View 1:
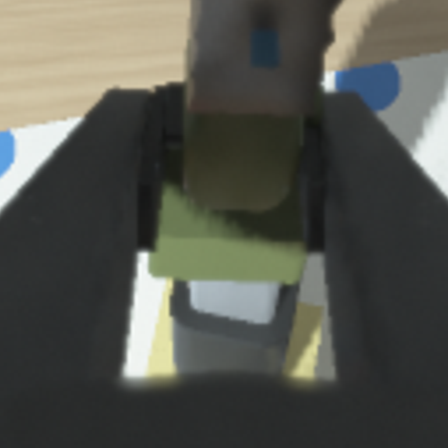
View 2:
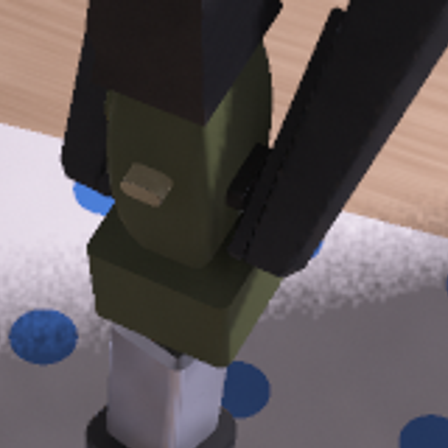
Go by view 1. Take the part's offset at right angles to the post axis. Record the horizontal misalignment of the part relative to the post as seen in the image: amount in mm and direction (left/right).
2.8 mm left
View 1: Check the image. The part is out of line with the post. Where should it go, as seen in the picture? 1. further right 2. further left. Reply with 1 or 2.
1
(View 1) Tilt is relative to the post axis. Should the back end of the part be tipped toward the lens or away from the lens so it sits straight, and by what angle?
Toward the lens, 7°
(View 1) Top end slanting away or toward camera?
away
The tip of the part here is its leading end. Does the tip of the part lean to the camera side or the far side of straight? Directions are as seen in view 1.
It leans to the camera side, by 7°.
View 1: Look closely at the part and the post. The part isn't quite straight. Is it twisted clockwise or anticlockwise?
anticlockwise
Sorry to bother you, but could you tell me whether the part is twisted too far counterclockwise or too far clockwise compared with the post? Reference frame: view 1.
Counterclockwise
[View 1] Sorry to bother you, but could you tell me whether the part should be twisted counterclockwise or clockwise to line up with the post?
Clockwise
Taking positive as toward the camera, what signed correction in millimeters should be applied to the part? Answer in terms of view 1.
-0.8 mm
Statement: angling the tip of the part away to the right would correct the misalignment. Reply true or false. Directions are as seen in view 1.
true
